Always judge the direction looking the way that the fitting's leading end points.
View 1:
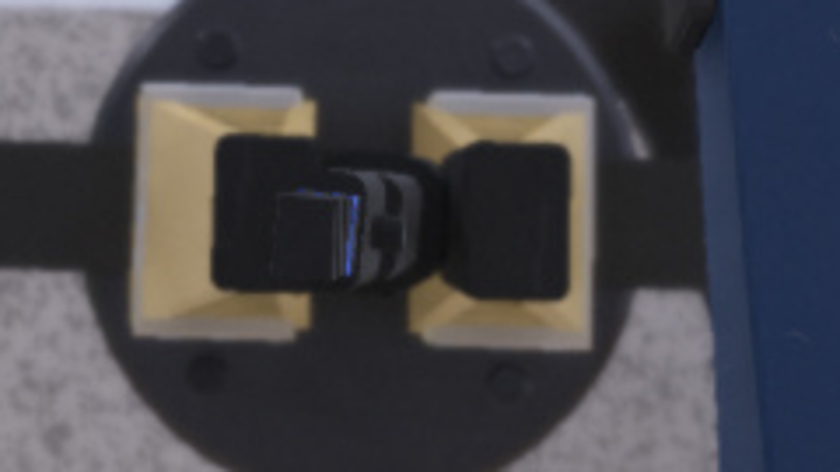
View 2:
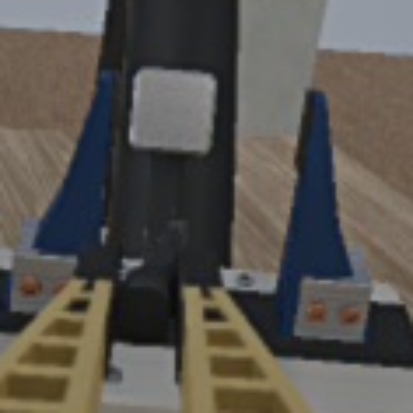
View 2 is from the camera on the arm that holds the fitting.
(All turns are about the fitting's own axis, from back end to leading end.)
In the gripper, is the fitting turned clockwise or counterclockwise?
Counterclockwise

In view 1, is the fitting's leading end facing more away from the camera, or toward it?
Toward

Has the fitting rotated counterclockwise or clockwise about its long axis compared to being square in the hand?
Counterclockwise
